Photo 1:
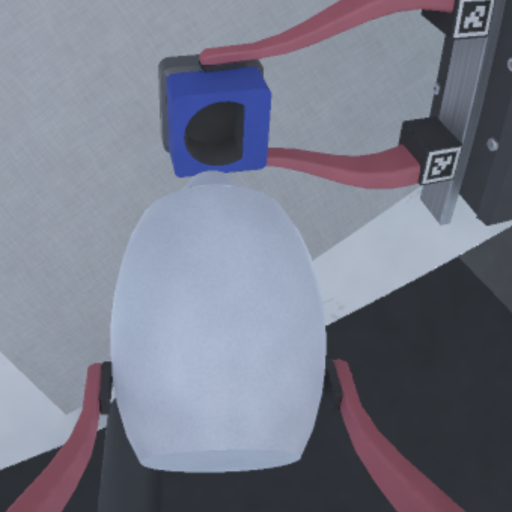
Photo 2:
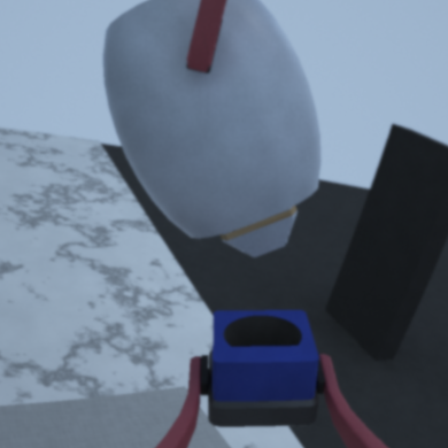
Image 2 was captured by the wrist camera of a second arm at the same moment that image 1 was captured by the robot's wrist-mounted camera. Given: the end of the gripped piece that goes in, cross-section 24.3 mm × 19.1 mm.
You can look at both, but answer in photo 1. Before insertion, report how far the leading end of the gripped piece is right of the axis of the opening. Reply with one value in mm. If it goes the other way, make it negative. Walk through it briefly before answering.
Leading end at (211, 181), opening at (222, 134)
Gap along the axis ≈ 25.3 mm
Pushed straight in, it lands at (196, 132)
Its miss has a component of 23.9 px left
Scale that way ≈ 3.17 px/mm
Offset = 23.9 / 3.17 = 7.5 mm
So: -7.5
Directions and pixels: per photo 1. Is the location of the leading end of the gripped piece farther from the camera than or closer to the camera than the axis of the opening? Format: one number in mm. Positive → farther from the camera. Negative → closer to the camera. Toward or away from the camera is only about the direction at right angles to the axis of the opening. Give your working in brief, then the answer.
Photo 1: leading end at (211, 181), opening at (222, 134)
Photo 2: leading end at (268, 248), opening at (262, 334)
Let g be the gap along the axis, d the offset away from photo 1's camera, and s the offset to the right in photo 1
s ≈ -7.6 mm
In photo 1 it looks 11.5 mm out along the axis: 0.59 g + 0.81 d + 0.02 s = 11.5
In photo 2 it looks 26.0 mm out along the axis: 0.86 g - 0.19 d - 0.48 s = 26.0
Solving: g = 25.1 mm, d = -3.9 mm
So: -3.9
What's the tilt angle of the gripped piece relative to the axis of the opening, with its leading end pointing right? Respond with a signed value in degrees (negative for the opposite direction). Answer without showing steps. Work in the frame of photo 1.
13
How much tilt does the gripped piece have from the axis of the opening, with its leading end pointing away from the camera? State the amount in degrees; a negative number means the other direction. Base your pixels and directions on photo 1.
-19
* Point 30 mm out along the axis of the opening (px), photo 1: (243, 192)
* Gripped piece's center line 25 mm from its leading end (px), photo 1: (214, 261)
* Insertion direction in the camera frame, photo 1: [-0.10, -0.62, 0.78]
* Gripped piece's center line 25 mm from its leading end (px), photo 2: (239, 173)
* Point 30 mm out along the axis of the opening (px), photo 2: (266, 244)
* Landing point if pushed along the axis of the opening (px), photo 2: (265, 321)
